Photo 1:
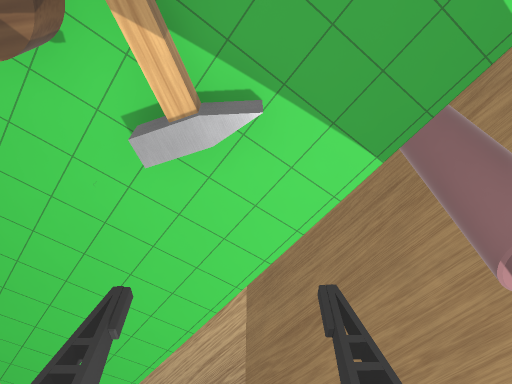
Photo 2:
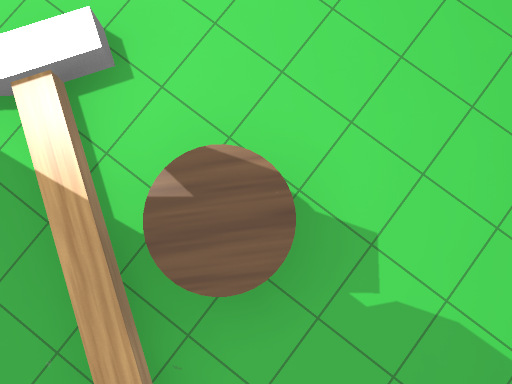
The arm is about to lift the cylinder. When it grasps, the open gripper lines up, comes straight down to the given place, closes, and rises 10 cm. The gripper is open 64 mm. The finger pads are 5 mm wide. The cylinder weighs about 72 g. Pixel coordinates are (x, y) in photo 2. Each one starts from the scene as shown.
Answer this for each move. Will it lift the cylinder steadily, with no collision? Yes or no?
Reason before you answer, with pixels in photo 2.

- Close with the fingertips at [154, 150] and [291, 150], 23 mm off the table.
Way in: clear.
The fingers overlap it by 11 mm from their tips.
They meet a corner or a slope.
That's too steep for friction to hold.
Answer: No

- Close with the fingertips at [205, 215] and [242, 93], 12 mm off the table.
Way in: a finger hits the cylinder at [204, 212].
Answer: No
